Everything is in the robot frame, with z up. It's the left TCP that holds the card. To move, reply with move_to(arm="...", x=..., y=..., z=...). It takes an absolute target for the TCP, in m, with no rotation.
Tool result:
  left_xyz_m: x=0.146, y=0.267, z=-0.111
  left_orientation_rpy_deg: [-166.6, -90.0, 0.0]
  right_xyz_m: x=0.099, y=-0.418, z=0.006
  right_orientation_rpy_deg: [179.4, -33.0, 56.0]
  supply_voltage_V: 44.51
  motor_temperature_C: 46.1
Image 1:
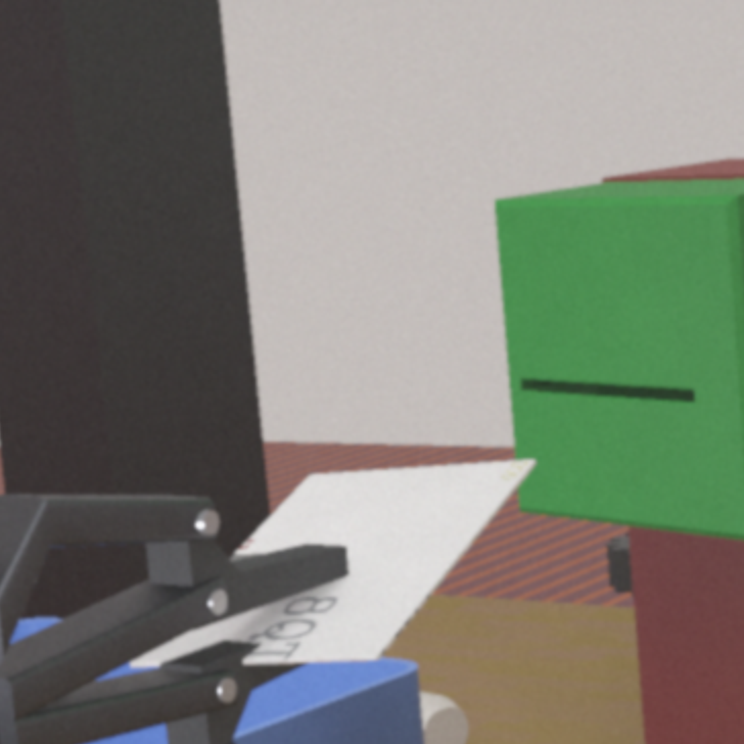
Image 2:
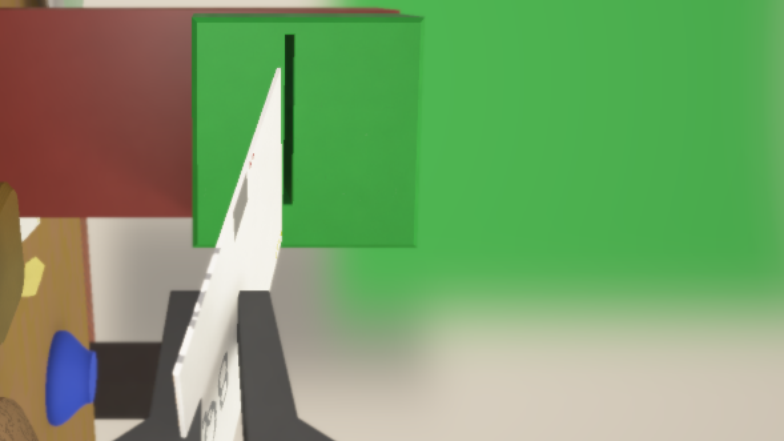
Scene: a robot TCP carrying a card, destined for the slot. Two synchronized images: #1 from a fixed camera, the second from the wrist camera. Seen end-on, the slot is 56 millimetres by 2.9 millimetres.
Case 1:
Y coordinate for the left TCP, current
0.267
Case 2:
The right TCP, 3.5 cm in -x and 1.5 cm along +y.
move_to(arm="right", x=0.064, y=-0.403, z=0.006)
